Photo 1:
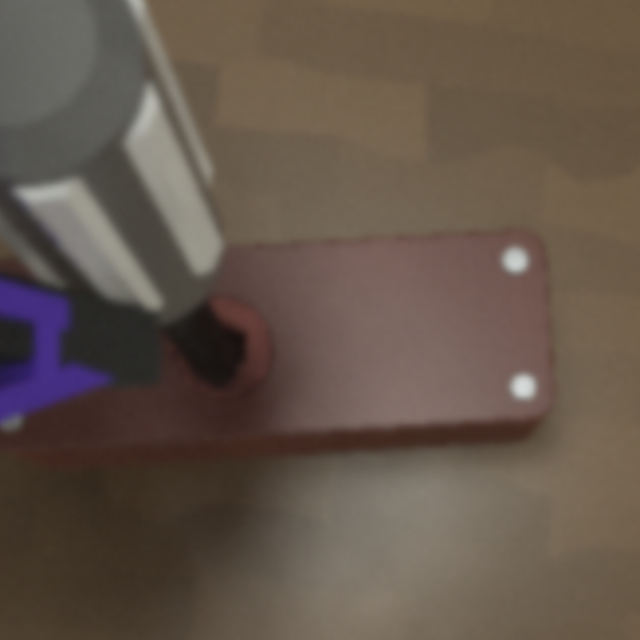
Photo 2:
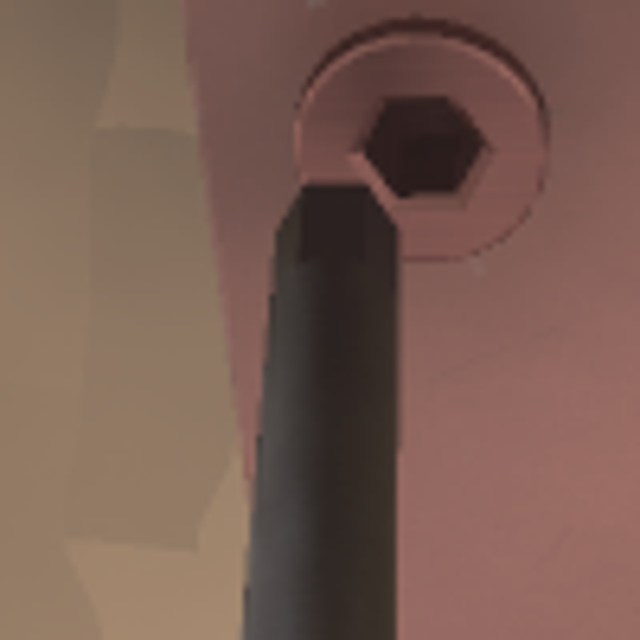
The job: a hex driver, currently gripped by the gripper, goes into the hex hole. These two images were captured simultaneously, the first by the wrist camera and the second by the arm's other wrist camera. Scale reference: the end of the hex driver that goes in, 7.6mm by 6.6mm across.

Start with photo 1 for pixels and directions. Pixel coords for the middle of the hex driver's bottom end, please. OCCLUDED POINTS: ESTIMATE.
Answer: x=217, y=365
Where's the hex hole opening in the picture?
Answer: x=221, y=345
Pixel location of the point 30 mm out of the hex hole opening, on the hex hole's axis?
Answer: x=191, y=304
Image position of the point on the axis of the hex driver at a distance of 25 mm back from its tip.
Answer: x=189, y=322
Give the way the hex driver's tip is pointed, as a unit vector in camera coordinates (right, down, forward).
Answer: [-0.02, 0.04, 1.00]
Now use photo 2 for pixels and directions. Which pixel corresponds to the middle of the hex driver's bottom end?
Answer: x=338, y=227
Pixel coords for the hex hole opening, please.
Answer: x=421, y=155
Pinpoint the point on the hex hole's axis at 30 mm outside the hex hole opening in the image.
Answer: x=393, y=419
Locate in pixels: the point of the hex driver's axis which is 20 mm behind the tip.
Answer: x=329, y=408
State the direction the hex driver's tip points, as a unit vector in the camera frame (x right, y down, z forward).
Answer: [-0.06, -0.61, 0.79]
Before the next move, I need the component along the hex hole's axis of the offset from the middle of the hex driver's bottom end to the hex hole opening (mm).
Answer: 8.6
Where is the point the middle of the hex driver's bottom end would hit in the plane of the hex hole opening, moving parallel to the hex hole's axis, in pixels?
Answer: x=348, y=159
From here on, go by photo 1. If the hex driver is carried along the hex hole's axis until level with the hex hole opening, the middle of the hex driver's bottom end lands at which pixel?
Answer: x=224, y=374
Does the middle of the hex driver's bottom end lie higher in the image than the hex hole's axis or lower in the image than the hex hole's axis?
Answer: Lower
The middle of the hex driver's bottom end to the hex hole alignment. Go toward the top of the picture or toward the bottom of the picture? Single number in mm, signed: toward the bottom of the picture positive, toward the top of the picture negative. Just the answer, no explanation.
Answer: -4.7
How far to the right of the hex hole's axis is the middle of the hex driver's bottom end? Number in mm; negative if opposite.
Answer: 0.5
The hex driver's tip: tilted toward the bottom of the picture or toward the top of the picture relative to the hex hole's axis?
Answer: Down
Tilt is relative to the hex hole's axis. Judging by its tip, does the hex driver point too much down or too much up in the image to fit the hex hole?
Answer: down
